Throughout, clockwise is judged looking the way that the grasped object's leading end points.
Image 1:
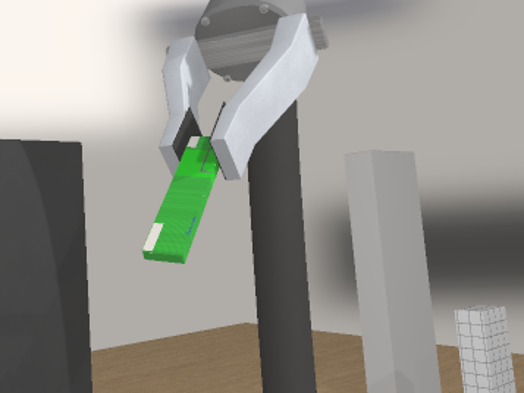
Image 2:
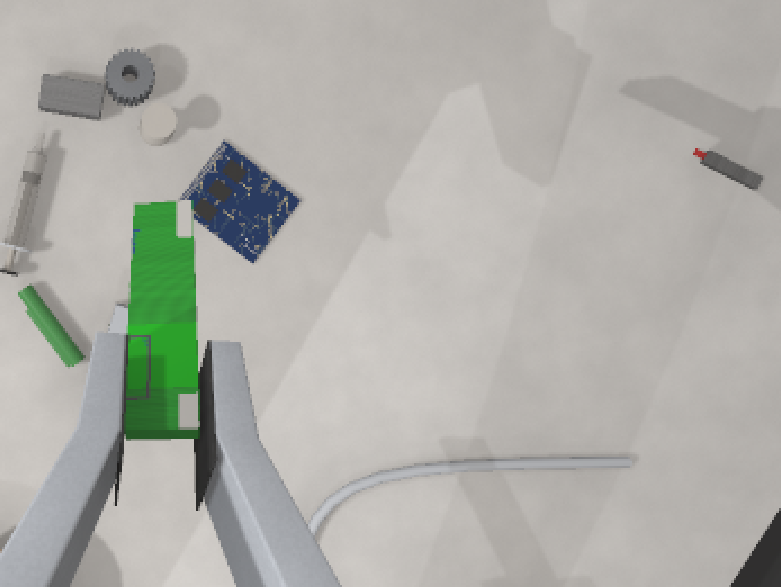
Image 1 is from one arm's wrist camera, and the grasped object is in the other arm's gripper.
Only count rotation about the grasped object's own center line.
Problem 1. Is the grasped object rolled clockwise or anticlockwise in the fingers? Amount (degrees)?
Anticlockwise, 11 degrees
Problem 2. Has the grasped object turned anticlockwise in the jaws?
Yes
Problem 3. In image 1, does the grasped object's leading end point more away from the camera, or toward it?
Toward
